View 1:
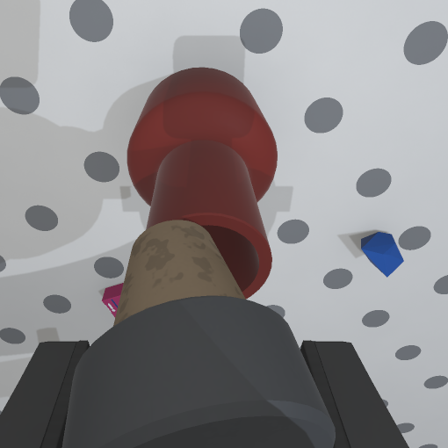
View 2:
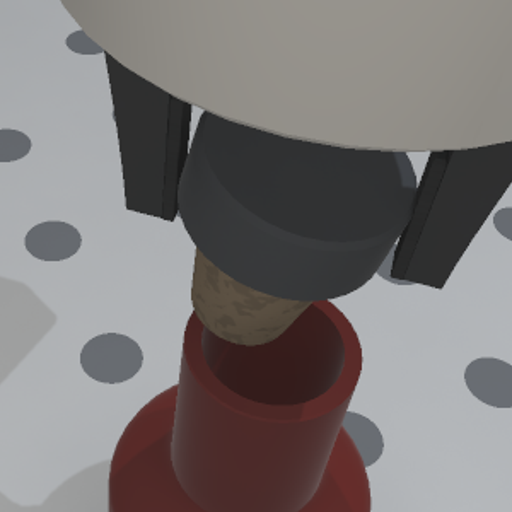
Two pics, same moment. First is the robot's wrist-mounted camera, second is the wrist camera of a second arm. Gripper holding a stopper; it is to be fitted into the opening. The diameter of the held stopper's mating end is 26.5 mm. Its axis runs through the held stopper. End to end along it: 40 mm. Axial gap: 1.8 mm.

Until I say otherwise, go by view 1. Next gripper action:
Swing the stopper's rear end 10° left, pivoting on its tip. Shift the stopper 8.3 mm right and 6.6 mm away from the camera. Then push it straight in.
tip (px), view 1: (173, 252)
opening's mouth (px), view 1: (206, 266)
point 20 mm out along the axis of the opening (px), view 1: (209, 346)
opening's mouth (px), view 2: (273, 345)
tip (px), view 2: (241, 301)
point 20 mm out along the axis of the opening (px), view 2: (290, 274)
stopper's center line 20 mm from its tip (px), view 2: (272, 236)
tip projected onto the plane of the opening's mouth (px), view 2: (240, 307)
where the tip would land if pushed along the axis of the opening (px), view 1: (173, 246)

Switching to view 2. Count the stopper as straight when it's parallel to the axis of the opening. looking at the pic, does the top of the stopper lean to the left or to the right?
right

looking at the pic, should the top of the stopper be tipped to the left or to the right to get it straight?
left
